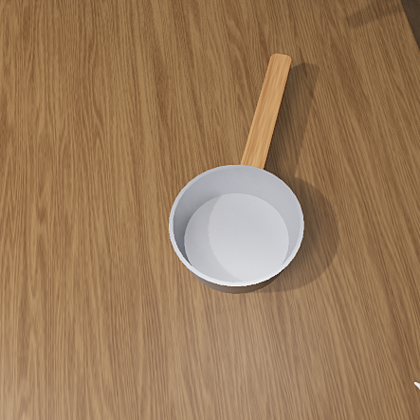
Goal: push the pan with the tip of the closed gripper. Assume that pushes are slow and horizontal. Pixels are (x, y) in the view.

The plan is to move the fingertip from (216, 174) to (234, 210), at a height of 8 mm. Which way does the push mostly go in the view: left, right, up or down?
down

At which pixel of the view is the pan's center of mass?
(240, 220)

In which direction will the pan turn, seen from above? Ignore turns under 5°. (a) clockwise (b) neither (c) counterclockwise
b
